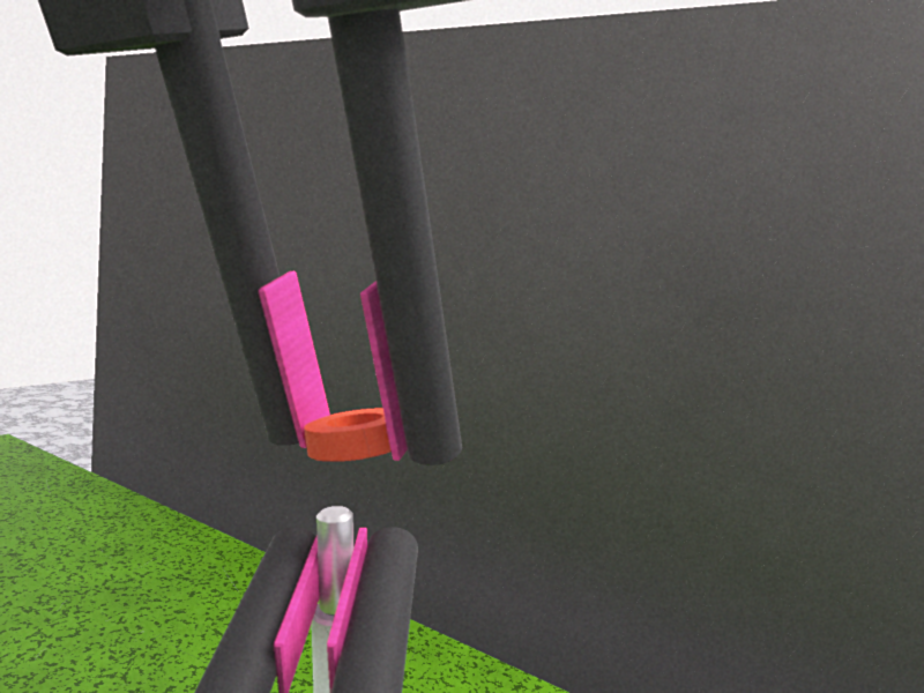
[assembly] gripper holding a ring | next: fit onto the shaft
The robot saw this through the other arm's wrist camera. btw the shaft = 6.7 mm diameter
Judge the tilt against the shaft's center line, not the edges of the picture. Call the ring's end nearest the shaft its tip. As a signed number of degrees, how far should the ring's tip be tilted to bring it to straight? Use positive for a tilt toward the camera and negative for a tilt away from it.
-3°

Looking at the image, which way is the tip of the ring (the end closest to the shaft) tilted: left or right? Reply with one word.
right
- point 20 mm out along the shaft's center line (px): (331, 406)
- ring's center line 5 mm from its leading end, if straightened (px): (357, 422)

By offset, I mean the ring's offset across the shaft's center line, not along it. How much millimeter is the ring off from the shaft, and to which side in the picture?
4.7 mm to the right

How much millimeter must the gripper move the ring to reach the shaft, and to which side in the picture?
4.7 mm to the left
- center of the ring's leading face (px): (358, 447)
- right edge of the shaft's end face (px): (348, 510)

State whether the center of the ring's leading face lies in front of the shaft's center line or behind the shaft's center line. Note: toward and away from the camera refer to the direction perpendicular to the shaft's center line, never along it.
behind
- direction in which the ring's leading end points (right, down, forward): [0.11, 0.99, 0.10]
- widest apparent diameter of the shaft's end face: 28 px
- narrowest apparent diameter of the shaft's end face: 11 px
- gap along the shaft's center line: 10.2 mm
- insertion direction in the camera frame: [0.00, 0.99, 0.14]
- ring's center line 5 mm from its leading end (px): (355, 422)
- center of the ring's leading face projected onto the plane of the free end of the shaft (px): (359, 497)
